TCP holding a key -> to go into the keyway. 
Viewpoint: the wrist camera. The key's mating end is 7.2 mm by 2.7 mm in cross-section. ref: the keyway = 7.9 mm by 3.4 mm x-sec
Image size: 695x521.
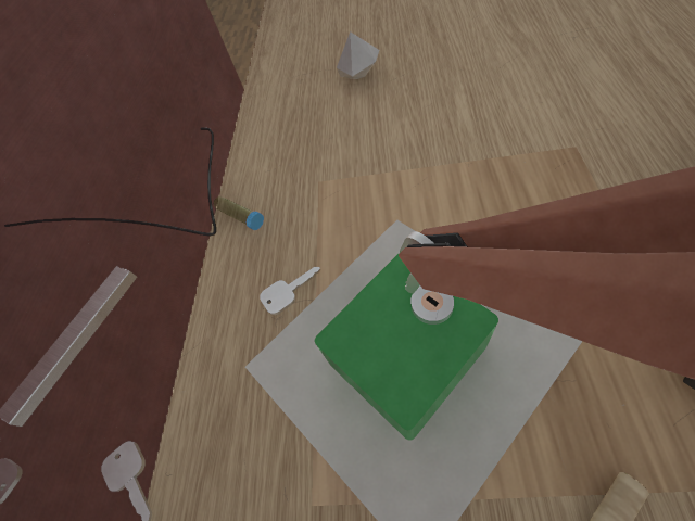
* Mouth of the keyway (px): (432, 301)
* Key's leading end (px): (408, 289)
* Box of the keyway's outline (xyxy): [425, 295, 439, 307]
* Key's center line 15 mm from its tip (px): (414, 280)
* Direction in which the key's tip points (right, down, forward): [-0.05, 0.34, 0.94]
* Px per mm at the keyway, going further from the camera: 1.5
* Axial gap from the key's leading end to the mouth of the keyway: 36 mm
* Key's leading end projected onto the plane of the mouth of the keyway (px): (409, 316)

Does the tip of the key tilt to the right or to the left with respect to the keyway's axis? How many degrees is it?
Left, 13°

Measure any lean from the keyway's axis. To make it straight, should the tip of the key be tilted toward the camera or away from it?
The tip should be tilted 11° toward the camera.

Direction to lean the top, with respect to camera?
Away from the camera.

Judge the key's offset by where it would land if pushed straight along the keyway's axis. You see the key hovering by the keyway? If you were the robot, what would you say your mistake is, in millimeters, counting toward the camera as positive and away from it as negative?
+11 mm

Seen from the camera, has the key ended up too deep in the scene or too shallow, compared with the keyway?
Too shallow
